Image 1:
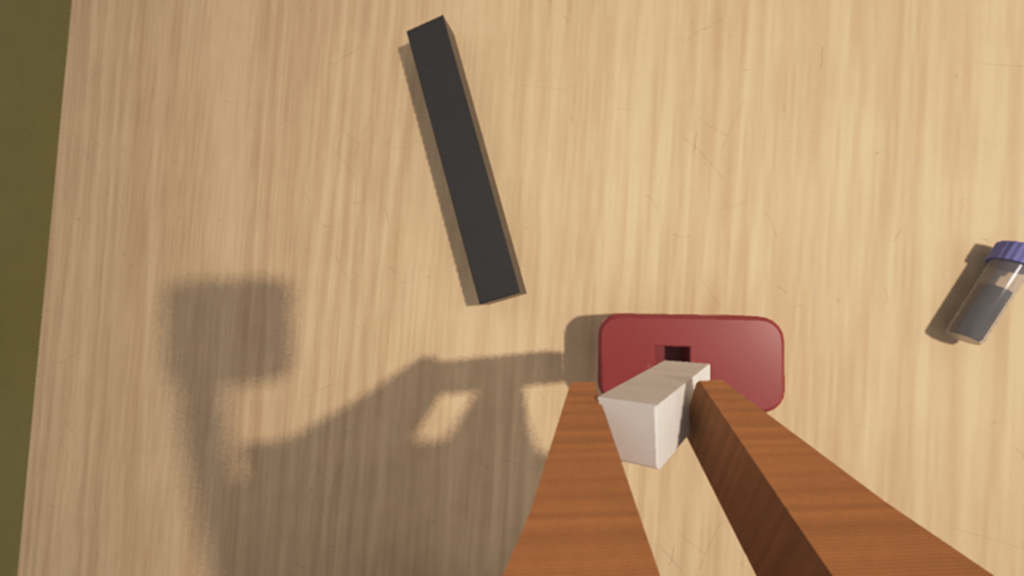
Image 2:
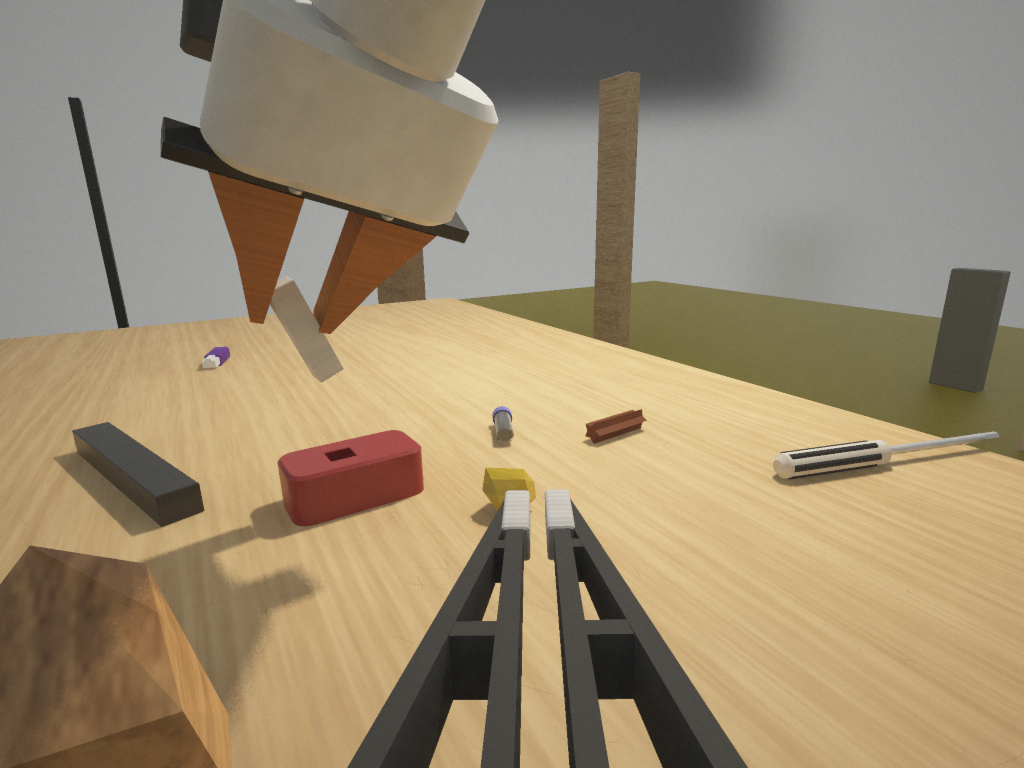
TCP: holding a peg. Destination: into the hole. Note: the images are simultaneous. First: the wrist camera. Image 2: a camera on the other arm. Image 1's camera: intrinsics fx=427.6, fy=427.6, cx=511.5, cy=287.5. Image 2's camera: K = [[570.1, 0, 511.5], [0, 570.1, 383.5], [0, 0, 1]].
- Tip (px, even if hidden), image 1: [687, 383]
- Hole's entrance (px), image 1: [672, 362]
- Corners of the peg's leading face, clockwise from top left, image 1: [666, 361], [708, 365], [709, 405], [668, 400]
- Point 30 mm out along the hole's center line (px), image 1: [685, 375]
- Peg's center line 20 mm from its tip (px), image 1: [666, 399]
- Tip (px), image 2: [328, 372]
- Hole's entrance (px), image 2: [340, 453]
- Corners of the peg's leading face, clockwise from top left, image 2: [314, 376], [335, 363], [343, 369], [321, 382]
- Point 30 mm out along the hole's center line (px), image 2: [333, 396]
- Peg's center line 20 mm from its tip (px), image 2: [307, 337]
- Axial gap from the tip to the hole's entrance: 41.8 mm
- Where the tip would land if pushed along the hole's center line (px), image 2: [337, 454]
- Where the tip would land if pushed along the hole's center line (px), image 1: [668, 363]
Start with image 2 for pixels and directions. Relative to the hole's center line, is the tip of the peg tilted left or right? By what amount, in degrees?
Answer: 21° right
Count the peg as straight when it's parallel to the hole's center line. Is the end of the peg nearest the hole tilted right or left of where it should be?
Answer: right
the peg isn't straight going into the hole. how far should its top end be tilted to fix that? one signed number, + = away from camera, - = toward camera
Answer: +10°
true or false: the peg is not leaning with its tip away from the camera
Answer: false
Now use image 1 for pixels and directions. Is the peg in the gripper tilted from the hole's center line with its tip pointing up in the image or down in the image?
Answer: Up
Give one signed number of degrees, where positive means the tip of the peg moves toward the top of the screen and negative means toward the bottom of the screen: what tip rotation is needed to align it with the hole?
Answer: -3
